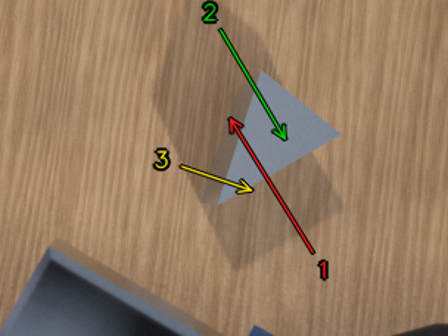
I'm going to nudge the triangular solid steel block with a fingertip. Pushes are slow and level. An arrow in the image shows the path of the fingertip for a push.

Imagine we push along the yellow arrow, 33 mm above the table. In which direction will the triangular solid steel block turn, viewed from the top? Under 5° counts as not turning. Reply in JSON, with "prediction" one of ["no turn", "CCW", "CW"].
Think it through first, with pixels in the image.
The push goes from (181, 166) to (250, 190).
In the image, it goes mostly right.
The center of mass is at (259, 140). Projected to the push's height, it's at (269, 137).
The push's line passes below the center of mass.
Pushing right, below the center of mass, turns it counterclockwise.
Answer: {"prediction": "CCW"}
